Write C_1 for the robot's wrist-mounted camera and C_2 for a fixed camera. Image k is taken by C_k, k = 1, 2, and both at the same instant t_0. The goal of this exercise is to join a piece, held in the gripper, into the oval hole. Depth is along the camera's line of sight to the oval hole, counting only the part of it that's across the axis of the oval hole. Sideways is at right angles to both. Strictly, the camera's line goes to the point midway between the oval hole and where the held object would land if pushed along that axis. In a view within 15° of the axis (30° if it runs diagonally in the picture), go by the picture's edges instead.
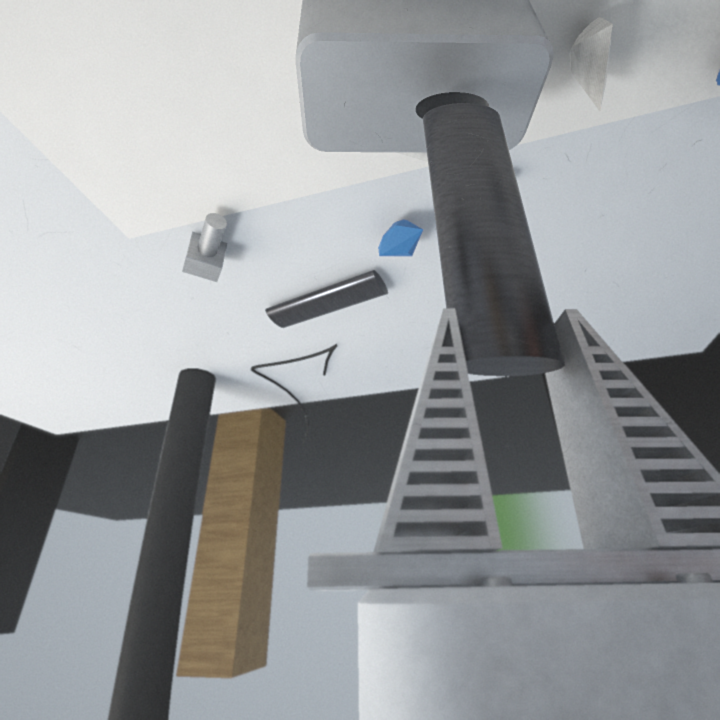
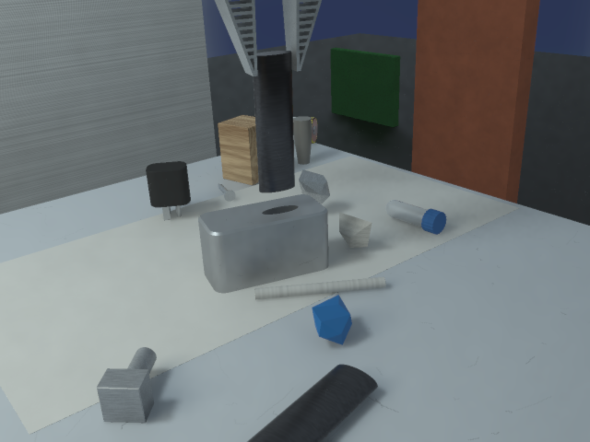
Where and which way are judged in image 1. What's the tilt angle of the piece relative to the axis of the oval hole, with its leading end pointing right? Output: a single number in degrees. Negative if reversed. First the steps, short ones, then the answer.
Leading end at (461, 119)
50 mm back along its center line: (480, 219)
If it were straight, that would be at (483, 212)
The difference has a component of 4.3 px left
At about 3.41 px/mm, that's 4.3 / 3.41 = 1.3 mm
Its tail end leans asin(1.3 / 50) = 1° that way, so its leading end points right
Answer: 1
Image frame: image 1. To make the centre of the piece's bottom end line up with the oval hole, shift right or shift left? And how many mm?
Left, 2.4 mm
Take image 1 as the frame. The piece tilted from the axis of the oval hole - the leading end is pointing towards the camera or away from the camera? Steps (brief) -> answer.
If it were straight, the piece would be seen about 33° from end-on
It's seen about 35° from end-on
Its tail end leans 35 - 33 = 2° away from the camera, so its leading end points towards the camera
Answer: Towards
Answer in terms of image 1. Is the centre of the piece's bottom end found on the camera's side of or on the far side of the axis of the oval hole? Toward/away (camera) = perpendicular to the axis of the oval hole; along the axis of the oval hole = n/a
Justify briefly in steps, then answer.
Image 1: leading end at (461, 119), oval hole at (452, 109)
Image 2: leading end at (277, 188), oval hole at (280, 209)
Let g be the gap along the axis, d the offset away from image 1's camera, and s the offset to the right in image 1
s ≈ 2.4 mm
In image 1 it looks 4.3 mm out along the axis: 0.52 g + 0.86 d - 0.01 s = 4.3
In image 2 it looks 16.4 mm out along the axis: 0.92 g - 0.27 d + 0.27 s = 16.4
Solving: g = 15.8 mm, d = -4.5 mm
Answer: Camera's side
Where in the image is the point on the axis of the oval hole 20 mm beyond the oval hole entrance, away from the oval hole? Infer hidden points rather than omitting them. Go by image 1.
(459, 139)
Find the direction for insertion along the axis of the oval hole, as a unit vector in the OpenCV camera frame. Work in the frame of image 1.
[-0.02, -0.87, 0.49]
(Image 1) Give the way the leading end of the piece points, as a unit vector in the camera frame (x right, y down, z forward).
[-0.01, -0.89, 0.45]
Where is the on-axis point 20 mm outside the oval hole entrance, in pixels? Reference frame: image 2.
(279, 185)
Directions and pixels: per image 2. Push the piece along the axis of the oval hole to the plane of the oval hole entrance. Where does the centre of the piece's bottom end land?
(278, 207)
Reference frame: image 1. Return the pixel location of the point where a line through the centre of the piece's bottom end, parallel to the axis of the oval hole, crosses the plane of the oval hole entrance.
(455, 95)
